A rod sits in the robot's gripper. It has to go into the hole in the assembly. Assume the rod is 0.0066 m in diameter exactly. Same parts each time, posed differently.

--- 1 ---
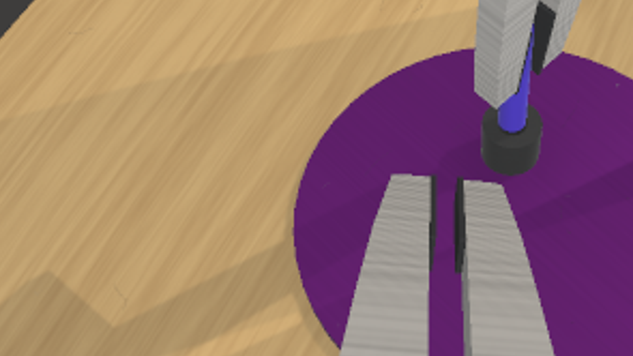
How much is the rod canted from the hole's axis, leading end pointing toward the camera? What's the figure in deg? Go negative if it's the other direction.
0.0
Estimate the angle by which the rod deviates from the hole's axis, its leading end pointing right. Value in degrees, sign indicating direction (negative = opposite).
+0.1
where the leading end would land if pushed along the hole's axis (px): (511, 123)

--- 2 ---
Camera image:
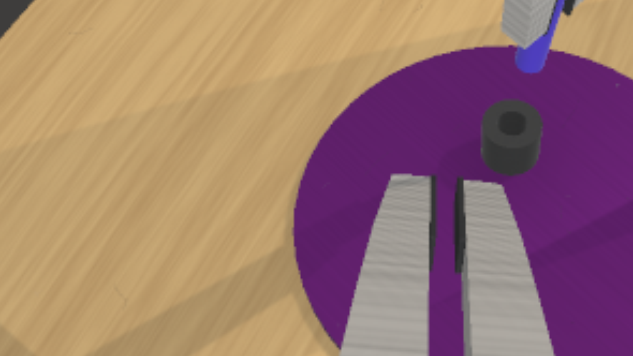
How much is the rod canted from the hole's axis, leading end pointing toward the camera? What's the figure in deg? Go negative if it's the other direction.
-4.7
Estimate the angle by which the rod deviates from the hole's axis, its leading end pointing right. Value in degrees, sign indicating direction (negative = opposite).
-6.8
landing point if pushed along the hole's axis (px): (524, 115)

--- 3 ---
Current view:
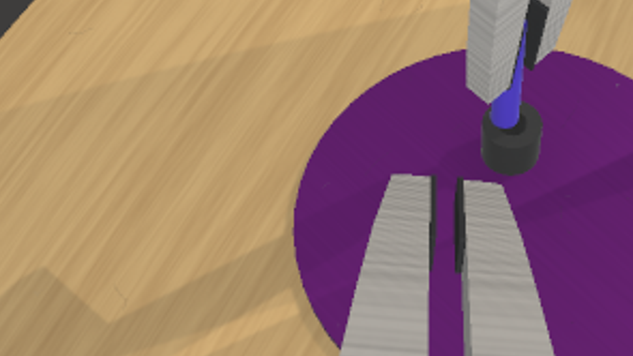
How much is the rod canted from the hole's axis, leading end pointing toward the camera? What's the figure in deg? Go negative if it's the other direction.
+0.4
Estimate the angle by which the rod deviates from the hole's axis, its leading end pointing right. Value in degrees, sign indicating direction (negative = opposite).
-0.1
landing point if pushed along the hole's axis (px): (504, 122)

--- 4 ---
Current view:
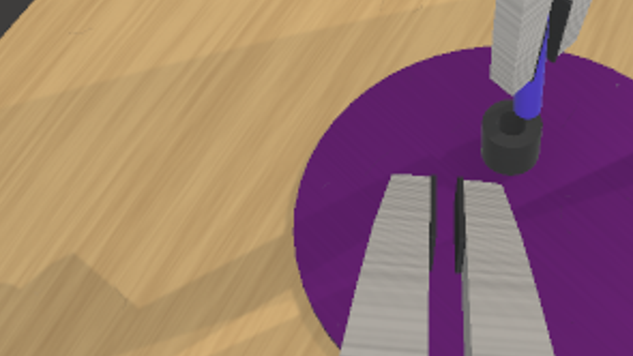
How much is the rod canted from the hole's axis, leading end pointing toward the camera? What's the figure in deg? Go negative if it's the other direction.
-0.7
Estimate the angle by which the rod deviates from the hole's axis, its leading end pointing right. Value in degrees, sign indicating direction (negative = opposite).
+0.6
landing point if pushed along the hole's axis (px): (527, 108)

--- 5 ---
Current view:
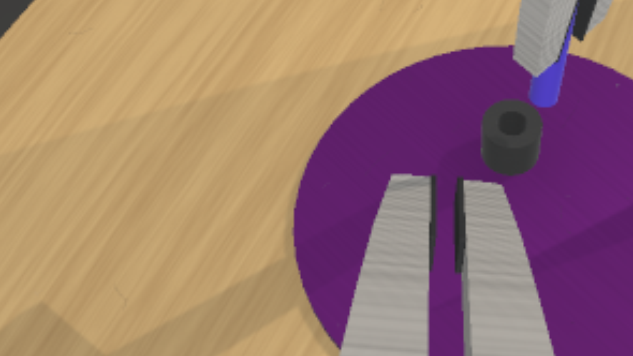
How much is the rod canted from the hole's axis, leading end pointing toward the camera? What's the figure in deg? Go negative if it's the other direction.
+4.2
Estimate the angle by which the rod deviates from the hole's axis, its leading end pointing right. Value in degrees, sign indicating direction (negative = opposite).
-3.3
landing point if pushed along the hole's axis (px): (539, 128)

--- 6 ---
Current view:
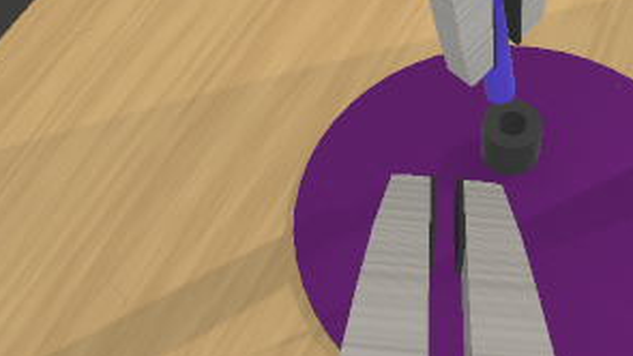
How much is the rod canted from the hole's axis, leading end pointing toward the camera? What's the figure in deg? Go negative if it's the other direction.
-4.9
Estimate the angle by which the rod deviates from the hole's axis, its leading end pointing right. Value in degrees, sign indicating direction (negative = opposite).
+6.8
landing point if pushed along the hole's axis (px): (498, 129)

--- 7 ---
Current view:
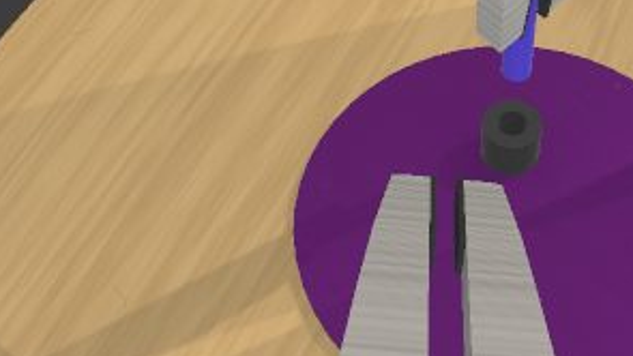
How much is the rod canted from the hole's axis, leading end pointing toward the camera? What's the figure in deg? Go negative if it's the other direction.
0.0
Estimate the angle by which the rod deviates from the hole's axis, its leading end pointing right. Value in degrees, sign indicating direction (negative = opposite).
0.0
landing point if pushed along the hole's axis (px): (512, 123)

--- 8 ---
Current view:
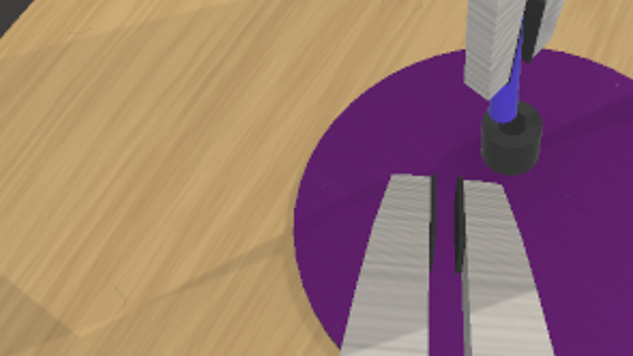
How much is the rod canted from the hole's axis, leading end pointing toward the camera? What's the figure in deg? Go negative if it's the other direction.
-0.6
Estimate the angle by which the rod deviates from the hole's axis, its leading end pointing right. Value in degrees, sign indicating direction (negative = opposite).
+0.3
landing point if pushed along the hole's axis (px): (501, 124)
